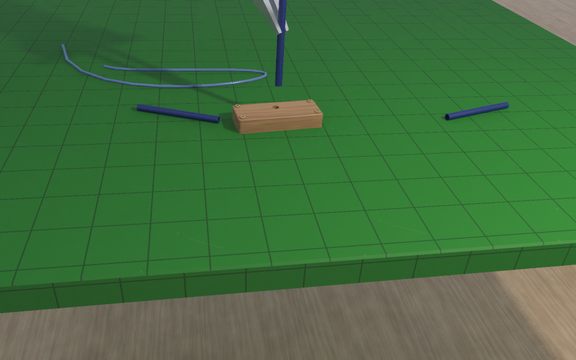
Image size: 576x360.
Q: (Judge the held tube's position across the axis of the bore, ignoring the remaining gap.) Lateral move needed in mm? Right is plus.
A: -2.4 mm
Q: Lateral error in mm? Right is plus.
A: 2.4 mm
